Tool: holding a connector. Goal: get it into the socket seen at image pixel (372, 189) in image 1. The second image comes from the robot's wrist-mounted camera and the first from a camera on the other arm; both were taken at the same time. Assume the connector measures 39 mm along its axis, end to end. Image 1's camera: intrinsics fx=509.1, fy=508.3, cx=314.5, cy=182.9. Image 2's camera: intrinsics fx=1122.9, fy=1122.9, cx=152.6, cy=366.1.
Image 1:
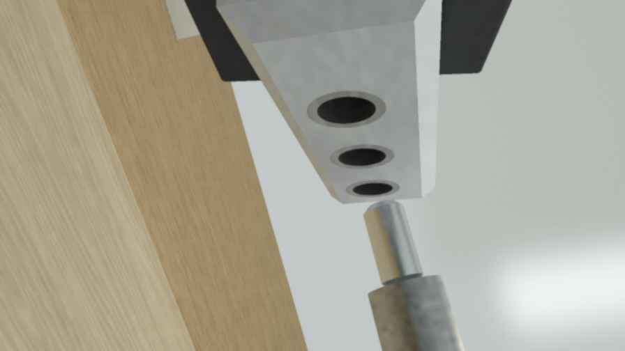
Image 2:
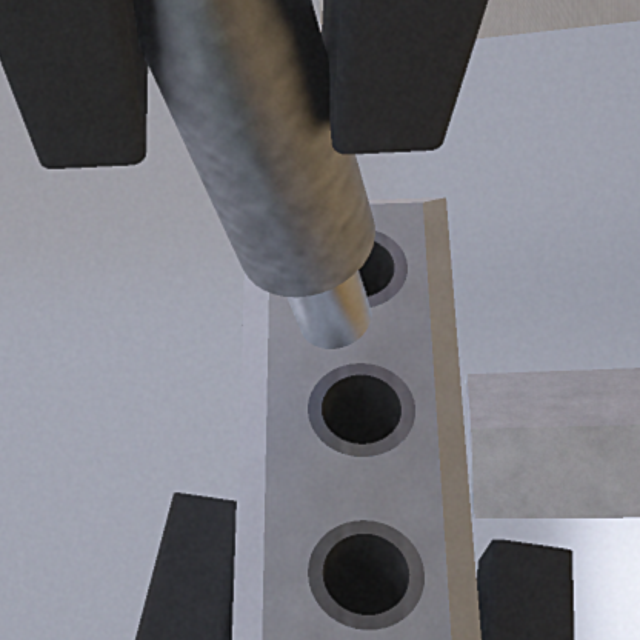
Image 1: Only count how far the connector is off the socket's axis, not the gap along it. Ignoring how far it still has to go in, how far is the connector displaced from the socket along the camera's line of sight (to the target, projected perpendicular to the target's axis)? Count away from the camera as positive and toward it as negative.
-9 mm

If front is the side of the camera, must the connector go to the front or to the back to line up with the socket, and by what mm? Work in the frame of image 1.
To the back, 9 mm.

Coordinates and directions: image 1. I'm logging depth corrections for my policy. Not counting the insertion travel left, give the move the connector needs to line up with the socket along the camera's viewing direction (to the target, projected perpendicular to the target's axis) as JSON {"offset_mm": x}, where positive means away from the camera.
{"offset_mm": 9}

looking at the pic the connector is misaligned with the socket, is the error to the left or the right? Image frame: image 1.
to the right

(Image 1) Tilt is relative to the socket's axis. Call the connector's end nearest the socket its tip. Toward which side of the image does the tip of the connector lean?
Left

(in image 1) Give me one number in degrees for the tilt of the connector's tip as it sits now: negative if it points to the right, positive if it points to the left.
+12°

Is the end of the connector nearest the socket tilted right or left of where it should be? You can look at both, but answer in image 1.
left
